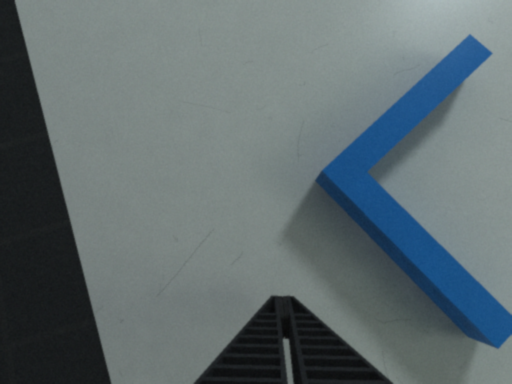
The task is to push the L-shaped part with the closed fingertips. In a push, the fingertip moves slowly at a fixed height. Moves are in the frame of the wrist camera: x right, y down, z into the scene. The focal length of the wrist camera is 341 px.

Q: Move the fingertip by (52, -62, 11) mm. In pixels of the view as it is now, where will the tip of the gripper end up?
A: (382, 178)

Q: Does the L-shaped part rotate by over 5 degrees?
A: Yes.
